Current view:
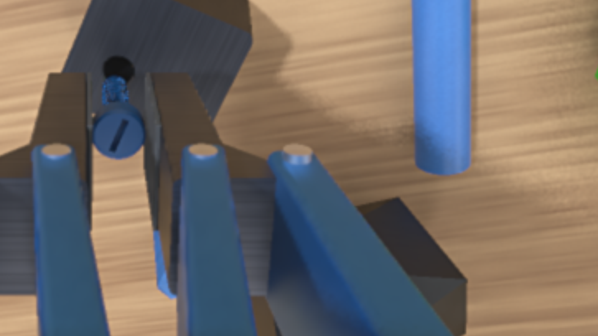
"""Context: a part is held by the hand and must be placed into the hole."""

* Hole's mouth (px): [118, 71]
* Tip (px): [114, 87]
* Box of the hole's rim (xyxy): [102, 57, 133, 85]
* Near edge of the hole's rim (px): [122, 57]
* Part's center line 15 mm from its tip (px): [116, 110]
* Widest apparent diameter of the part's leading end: 24 px
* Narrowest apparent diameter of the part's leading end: 22 px
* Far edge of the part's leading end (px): [111, 98]
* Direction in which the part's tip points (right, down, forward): [0.00, -0.35, 0.94]
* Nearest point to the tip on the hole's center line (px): [116, 75]
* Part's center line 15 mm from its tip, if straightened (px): [106, 112]

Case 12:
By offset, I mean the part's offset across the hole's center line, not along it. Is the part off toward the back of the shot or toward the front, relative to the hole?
Toward the back

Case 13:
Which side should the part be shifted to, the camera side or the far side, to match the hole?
The camera side, 3.2 mm.

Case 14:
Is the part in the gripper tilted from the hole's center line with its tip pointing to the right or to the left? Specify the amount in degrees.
7.6 degrees left

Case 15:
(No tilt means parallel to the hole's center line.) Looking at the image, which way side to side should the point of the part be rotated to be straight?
Right

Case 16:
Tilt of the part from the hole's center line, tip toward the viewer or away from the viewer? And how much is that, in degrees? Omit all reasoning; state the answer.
3.7 degrees away

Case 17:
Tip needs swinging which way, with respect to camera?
Toward the camera.
